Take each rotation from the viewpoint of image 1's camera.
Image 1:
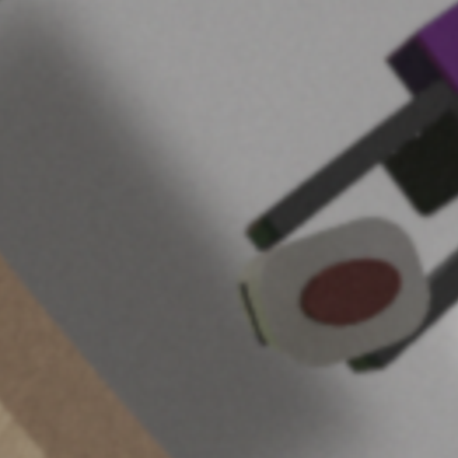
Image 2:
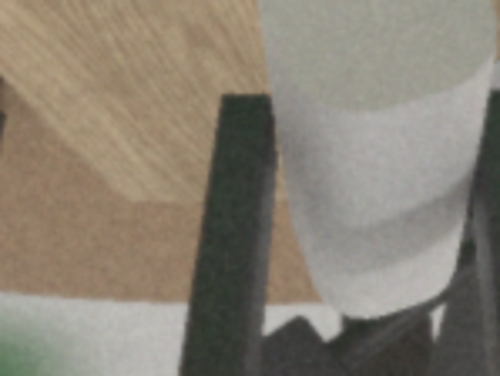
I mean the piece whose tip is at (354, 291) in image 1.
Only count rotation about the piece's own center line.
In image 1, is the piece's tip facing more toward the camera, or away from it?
Toward
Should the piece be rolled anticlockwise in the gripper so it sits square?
Yes
